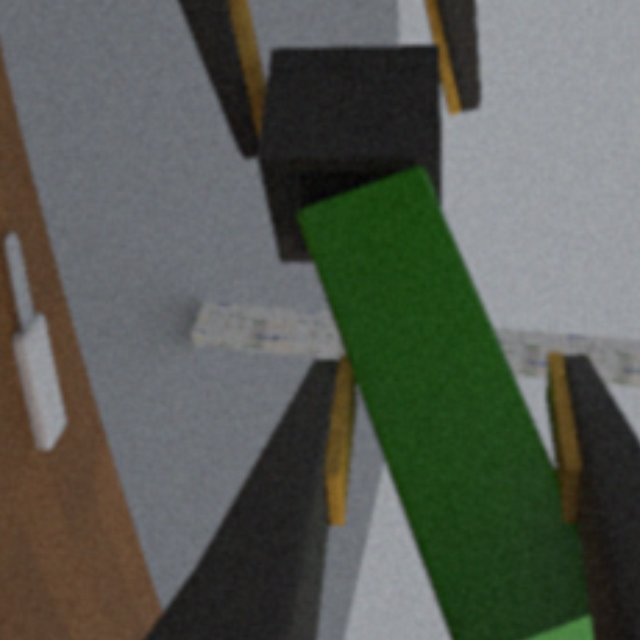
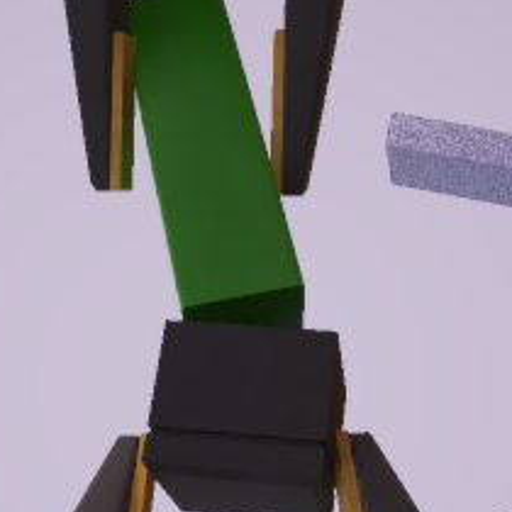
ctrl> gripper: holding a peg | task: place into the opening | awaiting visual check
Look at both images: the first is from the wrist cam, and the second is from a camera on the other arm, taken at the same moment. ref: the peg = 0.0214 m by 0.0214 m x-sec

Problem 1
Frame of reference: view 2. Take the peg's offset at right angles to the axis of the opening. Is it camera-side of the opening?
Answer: Yes.
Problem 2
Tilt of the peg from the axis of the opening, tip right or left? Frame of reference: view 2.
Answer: right
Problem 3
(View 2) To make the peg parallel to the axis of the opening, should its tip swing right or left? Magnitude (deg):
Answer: left, 19°
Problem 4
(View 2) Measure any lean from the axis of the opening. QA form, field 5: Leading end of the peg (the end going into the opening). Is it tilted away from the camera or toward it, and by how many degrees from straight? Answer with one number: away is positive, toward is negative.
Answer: -6°
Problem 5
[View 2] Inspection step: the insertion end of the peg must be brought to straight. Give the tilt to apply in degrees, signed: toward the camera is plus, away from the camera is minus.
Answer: -6°
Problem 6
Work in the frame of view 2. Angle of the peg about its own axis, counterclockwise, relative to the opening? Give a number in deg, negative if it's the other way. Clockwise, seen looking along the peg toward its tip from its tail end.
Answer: 7
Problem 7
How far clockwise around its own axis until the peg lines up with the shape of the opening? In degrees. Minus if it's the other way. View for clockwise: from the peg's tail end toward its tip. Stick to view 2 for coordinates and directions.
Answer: 7
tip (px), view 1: (370,224)
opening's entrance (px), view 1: (354,212)
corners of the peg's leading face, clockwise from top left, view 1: (294,212), (423,164), (439,235), (322,279)
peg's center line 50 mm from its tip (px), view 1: (478,494)
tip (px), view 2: (245,324)
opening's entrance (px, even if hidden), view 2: (261,358)
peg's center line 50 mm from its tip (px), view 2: (194,111)
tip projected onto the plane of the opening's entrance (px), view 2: (241,350)
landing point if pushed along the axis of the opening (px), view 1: (371,200)
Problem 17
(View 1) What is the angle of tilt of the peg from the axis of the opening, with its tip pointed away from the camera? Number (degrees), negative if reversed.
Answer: 0
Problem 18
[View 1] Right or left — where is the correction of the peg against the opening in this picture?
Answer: Left
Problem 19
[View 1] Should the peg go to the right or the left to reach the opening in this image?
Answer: The left
